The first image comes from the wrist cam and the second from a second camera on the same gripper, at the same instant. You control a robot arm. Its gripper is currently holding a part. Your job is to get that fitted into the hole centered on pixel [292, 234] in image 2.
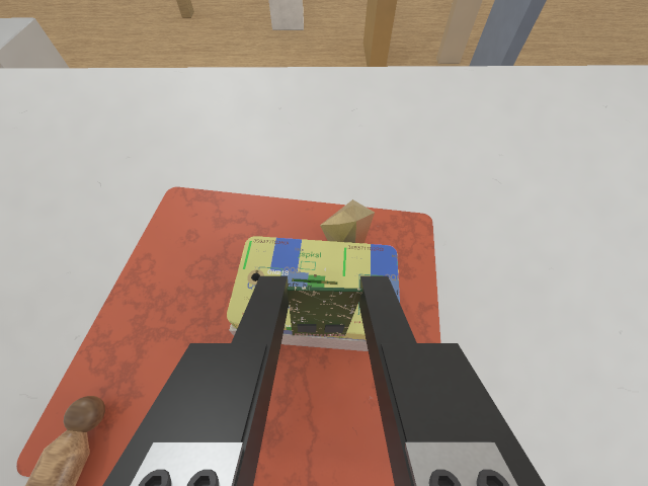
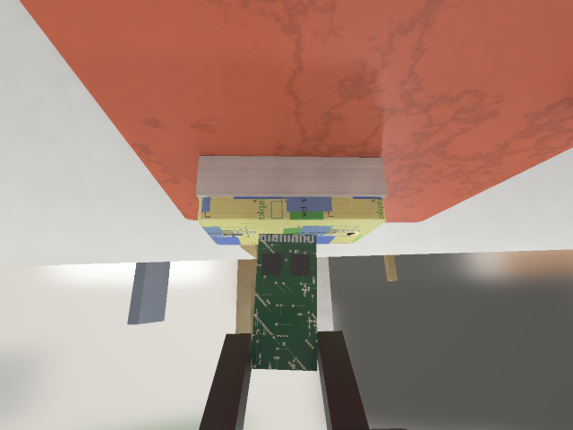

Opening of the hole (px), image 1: (314, 281)
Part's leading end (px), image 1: (318, 334)
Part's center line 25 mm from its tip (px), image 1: (320, 319)
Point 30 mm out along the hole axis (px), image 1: (313, 258)
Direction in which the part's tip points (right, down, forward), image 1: [-0.05, 0.54, 0.84]
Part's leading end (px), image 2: (287, 234)
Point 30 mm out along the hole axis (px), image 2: (294, 281)
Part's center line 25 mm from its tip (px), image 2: (286, 285)
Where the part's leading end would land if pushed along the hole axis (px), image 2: (287, 216)
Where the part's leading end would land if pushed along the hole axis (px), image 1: (319, 339)
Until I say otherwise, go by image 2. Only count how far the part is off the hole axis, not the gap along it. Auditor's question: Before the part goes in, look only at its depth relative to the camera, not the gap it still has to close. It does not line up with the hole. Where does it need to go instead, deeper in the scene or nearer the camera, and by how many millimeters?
Deeper in the scene, 37 mm
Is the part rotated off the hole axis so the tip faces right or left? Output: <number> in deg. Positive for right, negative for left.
3.1
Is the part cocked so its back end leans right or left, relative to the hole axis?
Left
